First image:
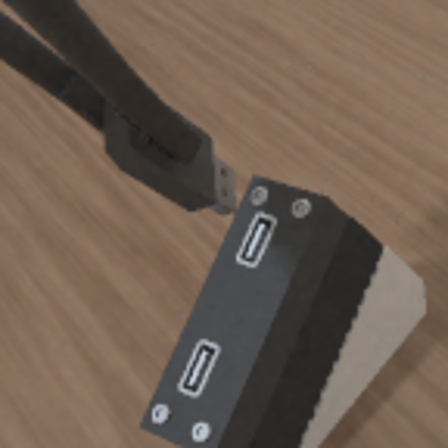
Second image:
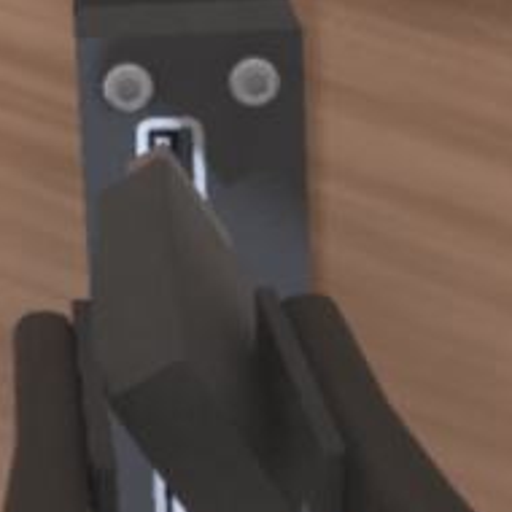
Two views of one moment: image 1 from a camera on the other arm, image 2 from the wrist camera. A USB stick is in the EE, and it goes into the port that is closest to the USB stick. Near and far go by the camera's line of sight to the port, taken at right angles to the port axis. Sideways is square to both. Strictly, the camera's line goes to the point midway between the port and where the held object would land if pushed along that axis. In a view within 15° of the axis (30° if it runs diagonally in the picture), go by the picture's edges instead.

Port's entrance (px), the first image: [256, 239]
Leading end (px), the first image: [227, 192]
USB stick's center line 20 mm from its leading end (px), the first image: [182, 162]
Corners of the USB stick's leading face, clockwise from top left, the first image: [218, 173], [234, 168], [237, 212], [221, 216]
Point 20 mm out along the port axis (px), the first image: [218, 211]
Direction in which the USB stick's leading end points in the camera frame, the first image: [0.40, 0.26, 0.88]
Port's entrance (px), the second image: [172, 181]
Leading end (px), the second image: [178, 199]
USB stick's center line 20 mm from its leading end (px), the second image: [187, 295]
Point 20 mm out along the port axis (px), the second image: [181, 254]
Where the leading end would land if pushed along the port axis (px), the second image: [169, 134]
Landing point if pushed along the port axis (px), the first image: [264, 221]
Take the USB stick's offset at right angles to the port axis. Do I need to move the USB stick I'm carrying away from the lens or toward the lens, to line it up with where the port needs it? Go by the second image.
I need to move it away from the lens.
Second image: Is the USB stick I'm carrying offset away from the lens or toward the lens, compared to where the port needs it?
It's offset toward the lens.
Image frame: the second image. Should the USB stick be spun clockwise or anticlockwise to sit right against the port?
clockwise
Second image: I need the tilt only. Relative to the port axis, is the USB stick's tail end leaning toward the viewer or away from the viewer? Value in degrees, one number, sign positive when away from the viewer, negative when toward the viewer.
2
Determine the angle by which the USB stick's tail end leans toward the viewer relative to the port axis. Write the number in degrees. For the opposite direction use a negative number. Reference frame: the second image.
-2
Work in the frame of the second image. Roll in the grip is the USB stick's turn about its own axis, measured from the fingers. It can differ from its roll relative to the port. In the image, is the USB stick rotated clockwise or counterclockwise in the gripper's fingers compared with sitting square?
counterclockwise
